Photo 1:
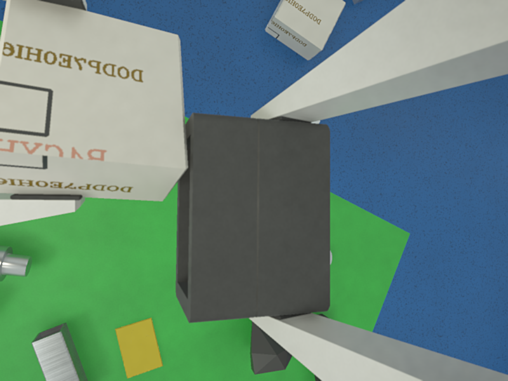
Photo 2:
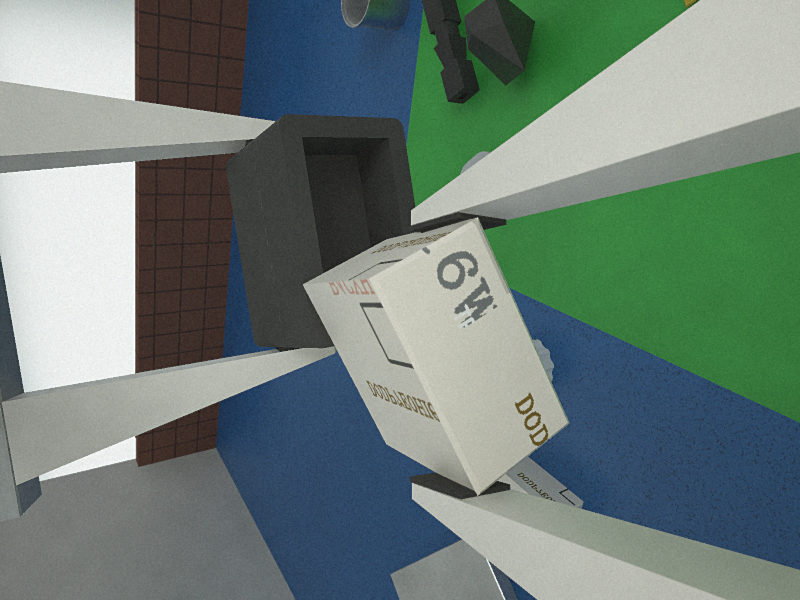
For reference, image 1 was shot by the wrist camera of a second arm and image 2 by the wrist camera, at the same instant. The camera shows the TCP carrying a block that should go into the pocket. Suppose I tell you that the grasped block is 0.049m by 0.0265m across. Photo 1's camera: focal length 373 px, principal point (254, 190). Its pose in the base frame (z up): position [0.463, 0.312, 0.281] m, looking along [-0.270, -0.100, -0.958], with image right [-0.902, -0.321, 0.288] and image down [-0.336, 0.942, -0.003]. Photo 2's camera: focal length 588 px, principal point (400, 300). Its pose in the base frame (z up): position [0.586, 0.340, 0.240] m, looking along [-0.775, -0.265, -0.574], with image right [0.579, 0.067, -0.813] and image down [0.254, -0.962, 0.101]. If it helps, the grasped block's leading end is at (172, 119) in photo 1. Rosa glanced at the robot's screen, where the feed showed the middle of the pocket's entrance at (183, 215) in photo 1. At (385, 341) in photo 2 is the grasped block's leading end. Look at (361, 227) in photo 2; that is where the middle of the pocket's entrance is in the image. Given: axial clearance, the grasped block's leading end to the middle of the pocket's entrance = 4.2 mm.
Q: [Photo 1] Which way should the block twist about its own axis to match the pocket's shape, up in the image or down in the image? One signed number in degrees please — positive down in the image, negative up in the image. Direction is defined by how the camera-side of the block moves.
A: +20
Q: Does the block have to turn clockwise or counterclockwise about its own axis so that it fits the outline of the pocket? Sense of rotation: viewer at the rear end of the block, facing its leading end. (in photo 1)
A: Clockwise
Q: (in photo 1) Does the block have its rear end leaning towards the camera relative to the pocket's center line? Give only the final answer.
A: Yes
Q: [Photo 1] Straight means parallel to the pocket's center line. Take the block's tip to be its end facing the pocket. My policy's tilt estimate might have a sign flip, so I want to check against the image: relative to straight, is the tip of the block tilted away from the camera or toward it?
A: The tip is tilted away from the camera.
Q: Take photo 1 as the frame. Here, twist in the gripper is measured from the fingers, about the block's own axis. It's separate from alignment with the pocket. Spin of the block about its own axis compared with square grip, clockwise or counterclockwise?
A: Counterclockwise
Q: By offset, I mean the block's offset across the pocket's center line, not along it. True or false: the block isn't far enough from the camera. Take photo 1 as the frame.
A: False
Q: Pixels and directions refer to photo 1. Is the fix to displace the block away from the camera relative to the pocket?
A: No
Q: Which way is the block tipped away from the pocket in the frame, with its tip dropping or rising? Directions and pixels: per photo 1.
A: dropping
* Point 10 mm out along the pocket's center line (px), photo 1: (152, 215)
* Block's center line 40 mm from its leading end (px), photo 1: (36, 98)
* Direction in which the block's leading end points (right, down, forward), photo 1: [0.89, 0.07, 0.46]
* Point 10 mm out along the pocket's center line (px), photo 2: (379, 221)
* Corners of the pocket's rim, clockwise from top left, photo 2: (301, 136), (388, 138), (414, 308), (331, 324)
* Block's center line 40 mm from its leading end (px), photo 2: (458, 353)
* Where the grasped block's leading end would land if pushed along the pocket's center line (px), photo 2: (377, 341)
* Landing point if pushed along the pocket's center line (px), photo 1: (185, 120)
